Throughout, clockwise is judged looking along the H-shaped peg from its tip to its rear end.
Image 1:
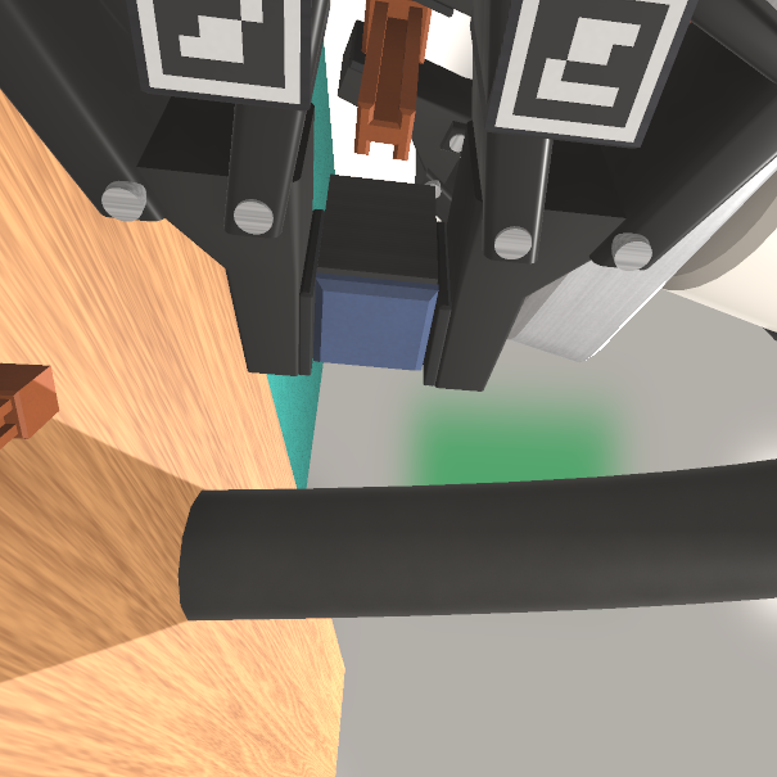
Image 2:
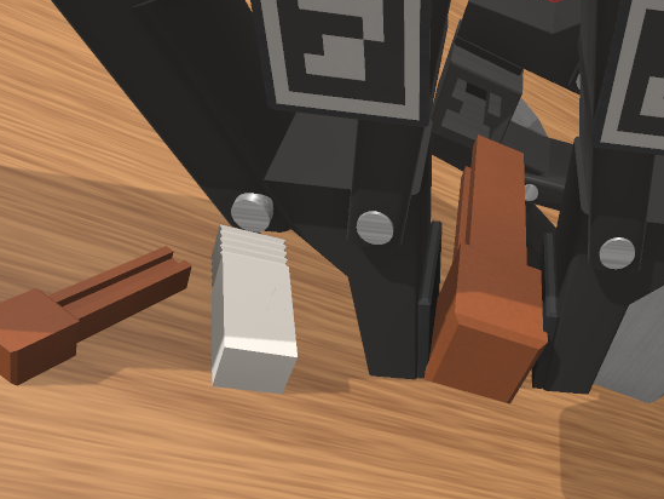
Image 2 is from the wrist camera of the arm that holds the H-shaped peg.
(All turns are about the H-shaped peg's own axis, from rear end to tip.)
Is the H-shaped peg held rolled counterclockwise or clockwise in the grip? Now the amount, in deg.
counterclockwise, 16°
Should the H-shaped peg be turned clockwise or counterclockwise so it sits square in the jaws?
clockwise
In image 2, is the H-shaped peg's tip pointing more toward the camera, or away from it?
away
